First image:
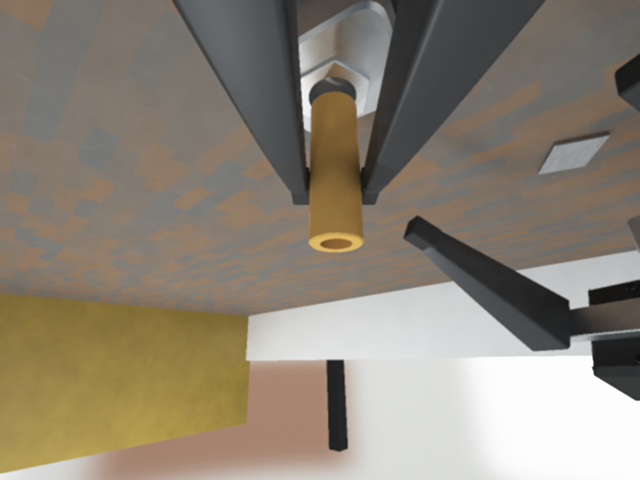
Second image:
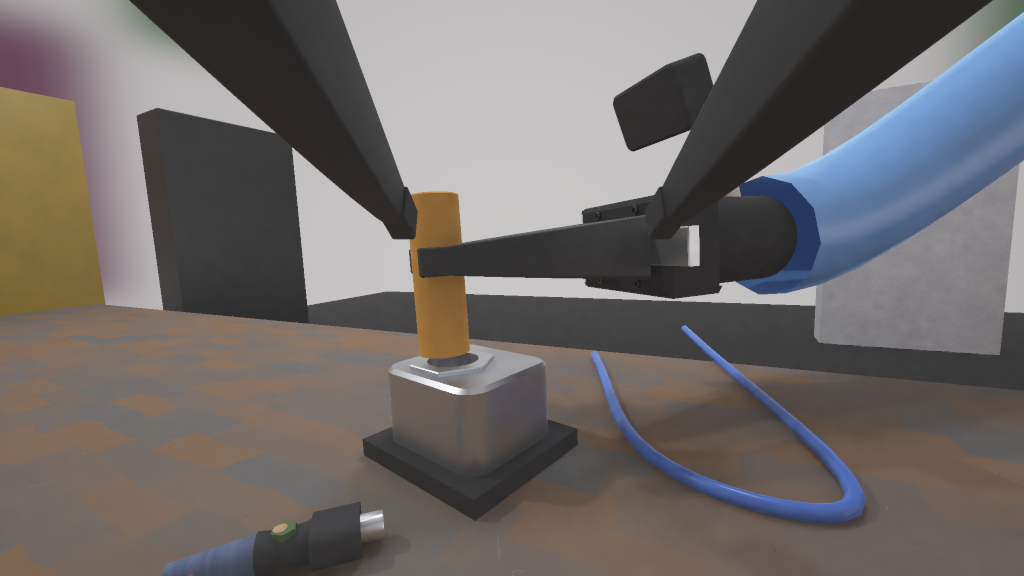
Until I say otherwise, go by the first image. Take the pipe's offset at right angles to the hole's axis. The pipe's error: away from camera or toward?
Away from the camera.
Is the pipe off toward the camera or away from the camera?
away from the camera
